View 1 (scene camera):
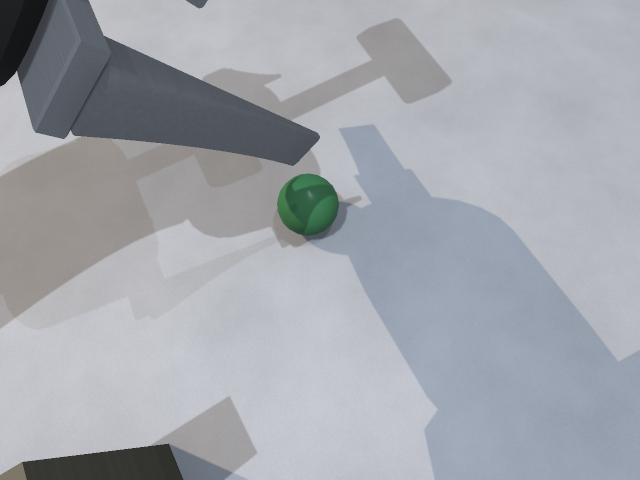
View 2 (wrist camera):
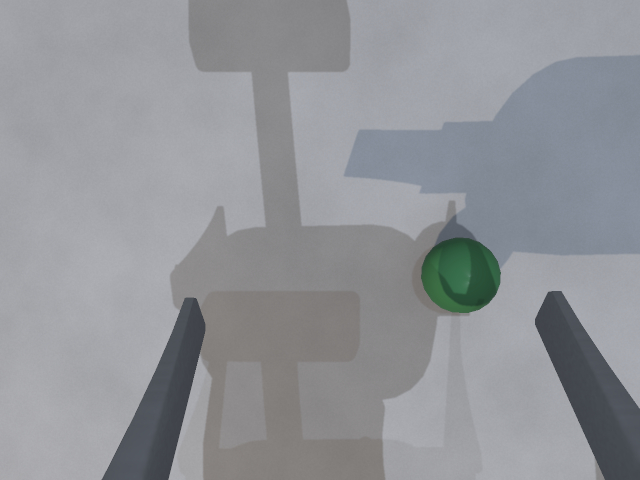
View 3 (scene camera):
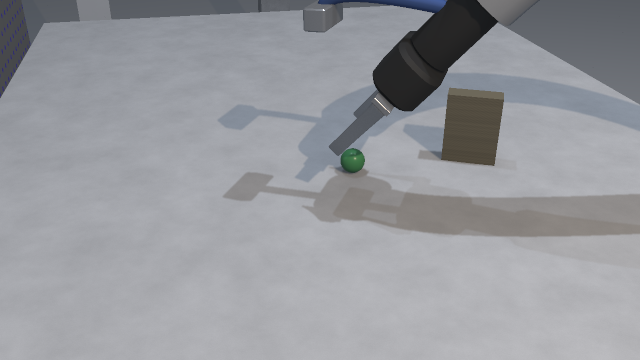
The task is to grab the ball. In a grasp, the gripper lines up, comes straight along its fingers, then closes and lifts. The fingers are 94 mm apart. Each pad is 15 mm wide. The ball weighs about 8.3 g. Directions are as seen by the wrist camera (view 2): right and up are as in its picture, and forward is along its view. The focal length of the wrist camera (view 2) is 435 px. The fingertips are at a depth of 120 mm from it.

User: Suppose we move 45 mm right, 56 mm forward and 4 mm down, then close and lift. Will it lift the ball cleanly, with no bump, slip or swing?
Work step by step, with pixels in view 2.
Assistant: Open fingertips: [349, 298] and [582, 293]
Their height above the table: 11 mm
Way in: clear.
The fingers overlap it by 12 mm from their tips.
Width at the pads: 27 mm
Once gripped, the pads press on it about 20° from head-on.
Weight: about 8.3 g
Center of mass: [459, 275]
The pads can hold that.
Answer: Yes.
